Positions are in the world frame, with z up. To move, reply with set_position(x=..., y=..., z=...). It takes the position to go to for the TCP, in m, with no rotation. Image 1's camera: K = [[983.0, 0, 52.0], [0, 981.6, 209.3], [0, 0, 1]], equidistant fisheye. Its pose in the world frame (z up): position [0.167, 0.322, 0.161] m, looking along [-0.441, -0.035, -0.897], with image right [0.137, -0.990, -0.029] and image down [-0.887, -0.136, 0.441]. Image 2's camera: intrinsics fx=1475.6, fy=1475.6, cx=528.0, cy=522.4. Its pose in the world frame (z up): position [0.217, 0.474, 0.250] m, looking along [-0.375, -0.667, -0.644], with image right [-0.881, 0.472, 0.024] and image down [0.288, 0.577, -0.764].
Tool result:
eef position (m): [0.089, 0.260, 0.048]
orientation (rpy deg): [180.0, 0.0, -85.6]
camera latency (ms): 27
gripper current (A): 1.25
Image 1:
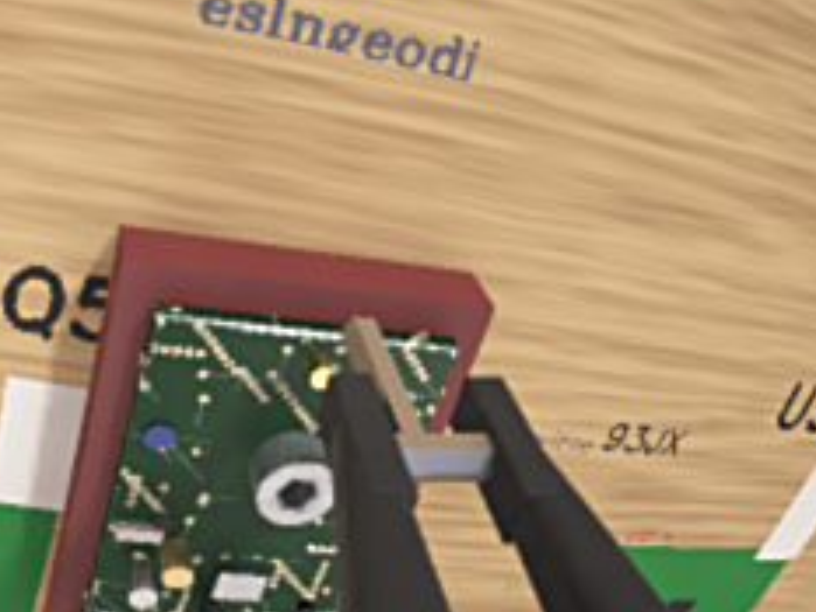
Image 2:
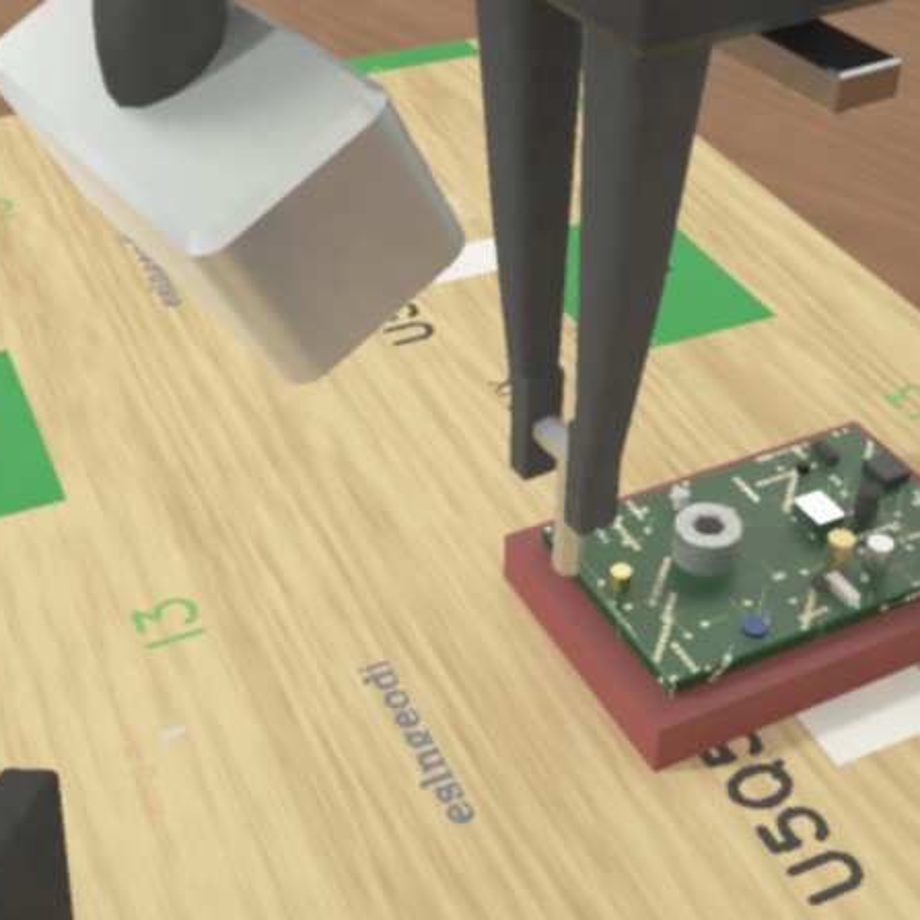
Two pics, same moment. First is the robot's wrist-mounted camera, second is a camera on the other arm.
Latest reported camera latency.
27 ms
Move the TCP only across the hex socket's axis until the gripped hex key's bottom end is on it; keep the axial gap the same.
set_position(x=0.051, y=0.259, z=0.048)
